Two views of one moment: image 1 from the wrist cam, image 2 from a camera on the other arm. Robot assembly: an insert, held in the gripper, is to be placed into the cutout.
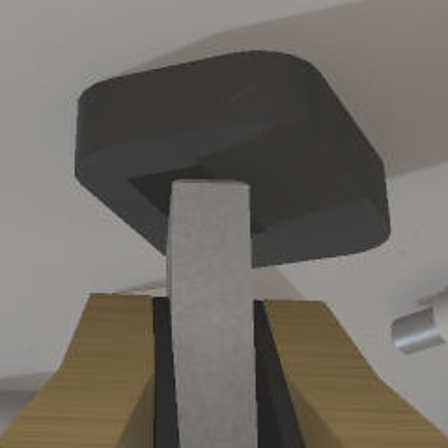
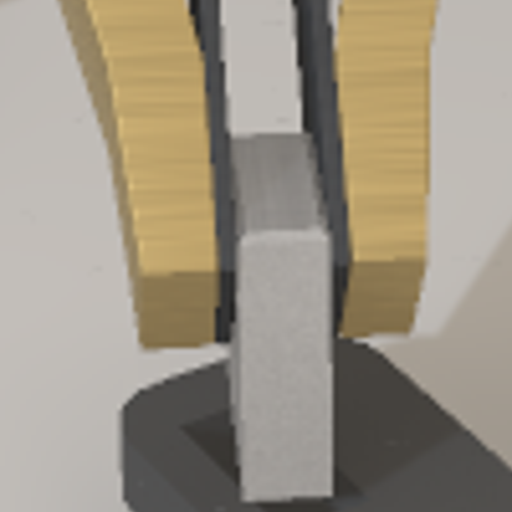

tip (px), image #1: [205, 211]
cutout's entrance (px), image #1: [198, 206]
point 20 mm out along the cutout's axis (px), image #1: [200, 381]
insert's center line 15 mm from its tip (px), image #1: [206, 342]
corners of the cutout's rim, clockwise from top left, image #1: [124, 178], [202, 165], [267, 231], [194, 242]
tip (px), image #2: [279, 446]
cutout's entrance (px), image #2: [273, 462]
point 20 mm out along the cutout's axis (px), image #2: [271, 288]
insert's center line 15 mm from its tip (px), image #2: [277, 316]
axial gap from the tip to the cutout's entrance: 1.1 mm
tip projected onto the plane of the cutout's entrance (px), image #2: [279, 456]
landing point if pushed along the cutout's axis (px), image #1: [205, 202]
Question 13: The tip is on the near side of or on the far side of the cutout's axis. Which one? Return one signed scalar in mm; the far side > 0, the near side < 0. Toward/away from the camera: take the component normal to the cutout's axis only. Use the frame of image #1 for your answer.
-1.0
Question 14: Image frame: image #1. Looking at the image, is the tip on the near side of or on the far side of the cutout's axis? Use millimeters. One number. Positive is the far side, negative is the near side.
-1.0
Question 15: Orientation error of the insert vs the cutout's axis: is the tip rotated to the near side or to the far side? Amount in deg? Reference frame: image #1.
0 degrees
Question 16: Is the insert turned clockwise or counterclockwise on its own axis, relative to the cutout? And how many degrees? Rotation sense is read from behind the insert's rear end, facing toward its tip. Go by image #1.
clockwise, 26 degrees
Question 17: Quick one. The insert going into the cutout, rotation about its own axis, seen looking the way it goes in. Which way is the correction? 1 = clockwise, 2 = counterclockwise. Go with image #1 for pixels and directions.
2
